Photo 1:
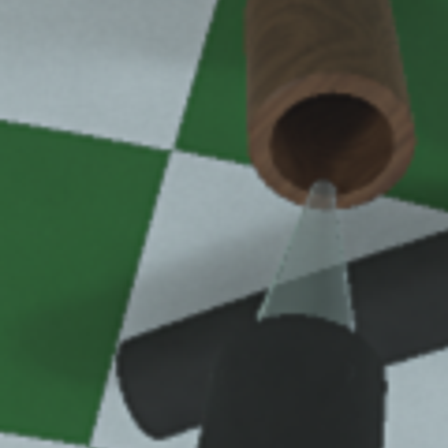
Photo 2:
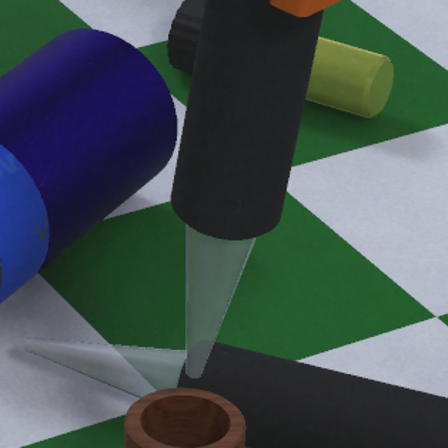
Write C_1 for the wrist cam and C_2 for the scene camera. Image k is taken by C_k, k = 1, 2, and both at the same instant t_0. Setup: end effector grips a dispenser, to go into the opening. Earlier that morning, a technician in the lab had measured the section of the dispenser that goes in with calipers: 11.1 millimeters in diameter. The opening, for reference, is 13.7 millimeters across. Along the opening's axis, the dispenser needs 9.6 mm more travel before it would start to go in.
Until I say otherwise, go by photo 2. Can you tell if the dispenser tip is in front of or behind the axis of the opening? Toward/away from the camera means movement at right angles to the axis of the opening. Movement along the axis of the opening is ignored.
in front

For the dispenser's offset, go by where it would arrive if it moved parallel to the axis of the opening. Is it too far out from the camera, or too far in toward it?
Too far in toward the camera, 1.2 mm.

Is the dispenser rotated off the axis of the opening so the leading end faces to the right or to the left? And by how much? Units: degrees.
left, 6°

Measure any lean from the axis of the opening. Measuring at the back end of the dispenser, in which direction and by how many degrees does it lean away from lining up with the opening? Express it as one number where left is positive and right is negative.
-6°

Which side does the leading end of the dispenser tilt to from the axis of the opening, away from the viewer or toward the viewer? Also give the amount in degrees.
away, 3°

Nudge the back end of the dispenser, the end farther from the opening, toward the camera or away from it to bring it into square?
Away from it
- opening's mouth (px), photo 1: x=332, y=145
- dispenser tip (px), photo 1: x=323, y=189
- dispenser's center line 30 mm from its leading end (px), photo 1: x=299, y=375
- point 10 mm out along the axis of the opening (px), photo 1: x=337, y=193
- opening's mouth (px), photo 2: x=185, y=421
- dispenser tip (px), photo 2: x=193, y=373
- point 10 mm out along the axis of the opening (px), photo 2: x=188, y=366
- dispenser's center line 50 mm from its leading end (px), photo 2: x=247, y=94
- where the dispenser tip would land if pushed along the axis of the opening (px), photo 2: x=190, y=426
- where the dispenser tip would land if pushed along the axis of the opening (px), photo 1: x=318, y=142

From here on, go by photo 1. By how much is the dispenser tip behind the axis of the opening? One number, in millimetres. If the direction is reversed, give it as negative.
-0.5
